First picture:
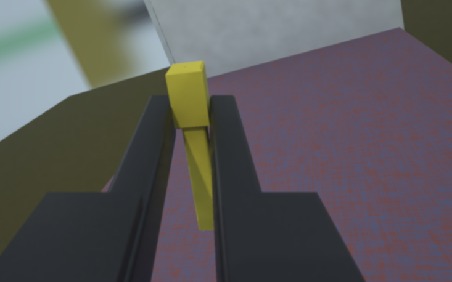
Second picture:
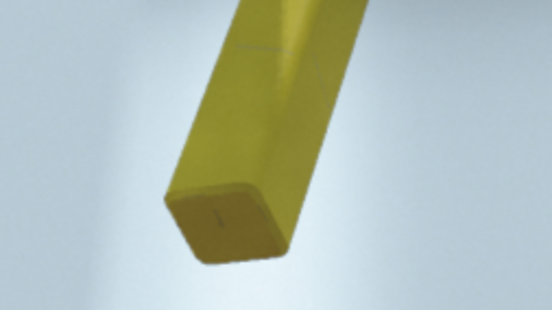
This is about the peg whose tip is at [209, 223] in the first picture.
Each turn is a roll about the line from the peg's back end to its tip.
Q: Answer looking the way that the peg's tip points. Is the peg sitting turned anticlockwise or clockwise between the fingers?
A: Clockwise
